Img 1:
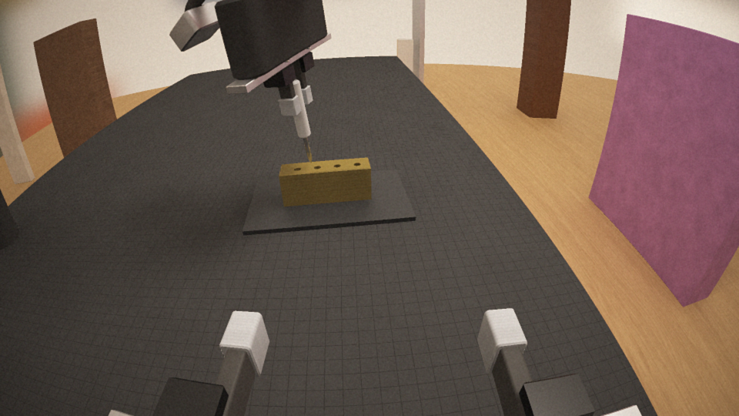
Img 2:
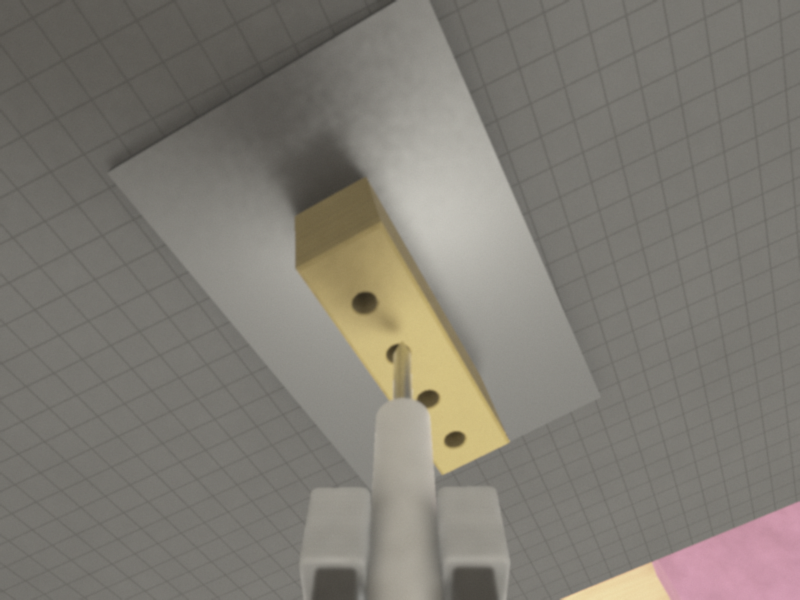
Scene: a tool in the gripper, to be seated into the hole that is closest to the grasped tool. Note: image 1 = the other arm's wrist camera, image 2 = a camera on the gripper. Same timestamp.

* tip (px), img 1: (311, 163)
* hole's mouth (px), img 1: (317, 167)
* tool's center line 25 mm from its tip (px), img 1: (305, 140)
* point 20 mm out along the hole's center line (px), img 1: (315, 147)
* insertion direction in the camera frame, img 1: [0.02, 0.84, 0.54]
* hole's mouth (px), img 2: (398, 354)
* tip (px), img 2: (402, 341)
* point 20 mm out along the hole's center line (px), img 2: (411, 402)
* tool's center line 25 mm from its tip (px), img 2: (402, 401)
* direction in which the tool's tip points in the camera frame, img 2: [0.00, -0.47, 0.88]
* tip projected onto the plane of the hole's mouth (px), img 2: (400, 334)
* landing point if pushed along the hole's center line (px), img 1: (311, 166)
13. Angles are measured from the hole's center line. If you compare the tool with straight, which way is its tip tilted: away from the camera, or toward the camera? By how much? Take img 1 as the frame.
Away from the camera, 6 degrees
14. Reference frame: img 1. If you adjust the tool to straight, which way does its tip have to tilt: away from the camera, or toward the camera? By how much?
Toward the camera, 6 degrees
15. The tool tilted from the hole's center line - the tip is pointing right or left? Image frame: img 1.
right
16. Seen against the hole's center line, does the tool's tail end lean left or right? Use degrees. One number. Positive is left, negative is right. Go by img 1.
6
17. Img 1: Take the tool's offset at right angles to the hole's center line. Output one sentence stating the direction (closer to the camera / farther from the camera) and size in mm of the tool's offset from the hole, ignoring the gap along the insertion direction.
The tool is 4 mm farther from the camera.
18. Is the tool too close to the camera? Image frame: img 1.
No.
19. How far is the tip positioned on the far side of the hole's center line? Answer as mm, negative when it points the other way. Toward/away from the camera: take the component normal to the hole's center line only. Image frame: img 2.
-6
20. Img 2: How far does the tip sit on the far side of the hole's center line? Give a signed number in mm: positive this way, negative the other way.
-6
